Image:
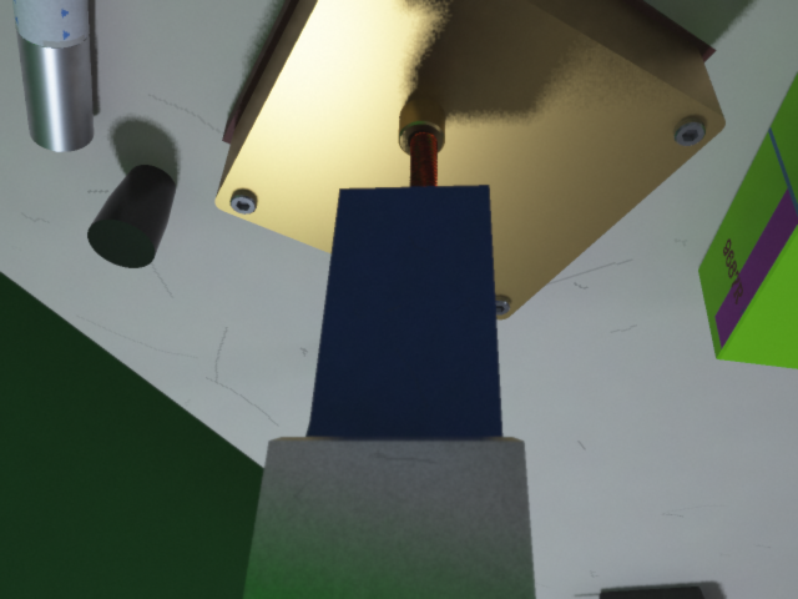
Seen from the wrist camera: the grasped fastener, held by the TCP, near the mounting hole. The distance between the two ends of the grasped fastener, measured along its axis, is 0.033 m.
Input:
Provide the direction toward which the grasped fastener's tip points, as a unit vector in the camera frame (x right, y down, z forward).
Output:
[0.02, -0.85, 0.53]

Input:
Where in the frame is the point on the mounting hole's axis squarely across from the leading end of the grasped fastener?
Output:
[421, 146]

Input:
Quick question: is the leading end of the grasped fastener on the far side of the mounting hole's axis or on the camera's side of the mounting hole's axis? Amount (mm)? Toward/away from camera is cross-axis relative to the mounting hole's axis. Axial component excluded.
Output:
1 mm to the camera's side

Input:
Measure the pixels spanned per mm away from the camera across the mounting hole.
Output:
4.3

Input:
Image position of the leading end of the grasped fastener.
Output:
[424, 141]

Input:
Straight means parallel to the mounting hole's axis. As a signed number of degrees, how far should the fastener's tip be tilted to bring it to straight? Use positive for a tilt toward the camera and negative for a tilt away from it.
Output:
-7°

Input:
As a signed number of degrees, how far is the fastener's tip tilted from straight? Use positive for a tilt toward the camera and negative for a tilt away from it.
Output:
+7°

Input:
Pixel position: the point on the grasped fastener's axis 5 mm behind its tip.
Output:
[423, 162]

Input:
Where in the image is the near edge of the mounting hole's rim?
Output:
[421, 130]

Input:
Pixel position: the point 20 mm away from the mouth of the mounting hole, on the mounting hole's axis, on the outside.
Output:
[419, 218]

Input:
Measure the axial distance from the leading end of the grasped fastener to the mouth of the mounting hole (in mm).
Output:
1

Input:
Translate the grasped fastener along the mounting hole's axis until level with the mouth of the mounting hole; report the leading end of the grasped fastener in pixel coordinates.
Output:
[424, 136]
